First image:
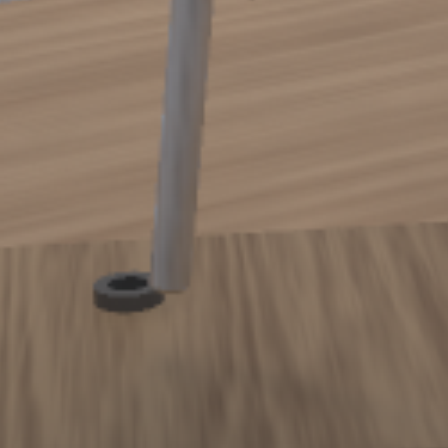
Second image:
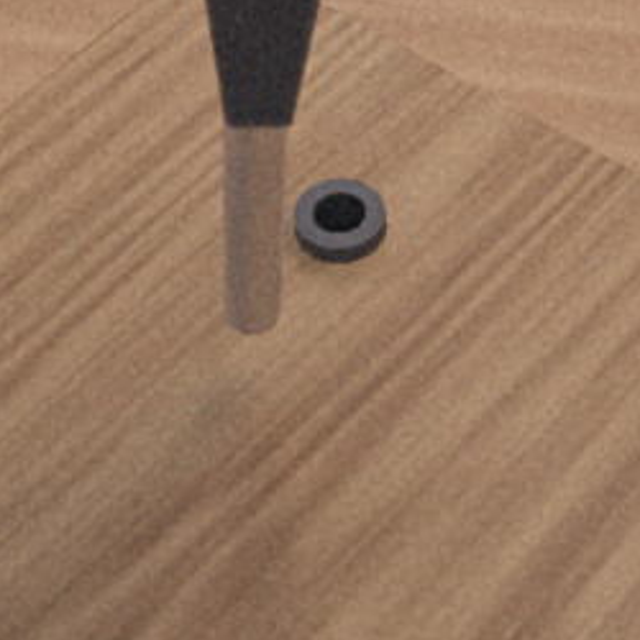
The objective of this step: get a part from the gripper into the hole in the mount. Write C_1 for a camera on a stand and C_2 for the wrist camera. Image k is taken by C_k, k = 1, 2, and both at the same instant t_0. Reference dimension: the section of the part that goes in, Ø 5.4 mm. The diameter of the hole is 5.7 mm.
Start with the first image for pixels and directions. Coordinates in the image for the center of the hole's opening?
[128, 283]
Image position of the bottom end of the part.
[169, 289]
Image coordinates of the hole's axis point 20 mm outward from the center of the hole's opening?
[120, 146]
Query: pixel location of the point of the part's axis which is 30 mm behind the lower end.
[186, 68]
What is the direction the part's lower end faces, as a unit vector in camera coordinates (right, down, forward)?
[-0.10, 0.97, 0.23]
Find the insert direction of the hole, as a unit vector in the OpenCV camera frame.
[0.02, 0.96, 0.27]
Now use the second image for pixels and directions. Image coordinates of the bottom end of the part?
[251, 316]
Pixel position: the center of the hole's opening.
[339, 212]
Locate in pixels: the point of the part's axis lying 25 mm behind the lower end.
[254, 149]
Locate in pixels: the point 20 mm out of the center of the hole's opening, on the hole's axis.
[325, 76]
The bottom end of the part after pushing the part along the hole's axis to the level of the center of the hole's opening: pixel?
[257, 352]
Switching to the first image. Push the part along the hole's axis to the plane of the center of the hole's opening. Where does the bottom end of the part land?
[171, 330]
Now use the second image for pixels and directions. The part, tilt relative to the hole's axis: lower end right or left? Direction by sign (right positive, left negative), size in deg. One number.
-6
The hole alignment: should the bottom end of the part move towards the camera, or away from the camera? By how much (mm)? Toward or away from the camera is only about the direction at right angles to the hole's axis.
away, 16.6 mm
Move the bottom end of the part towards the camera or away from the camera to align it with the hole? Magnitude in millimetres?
away, 16.6 mm
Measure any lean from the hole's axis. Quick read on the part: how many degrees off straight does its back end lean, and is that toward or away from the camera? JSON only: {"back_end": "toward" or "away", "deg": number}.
{"back_end": "toward", "deg": 4}
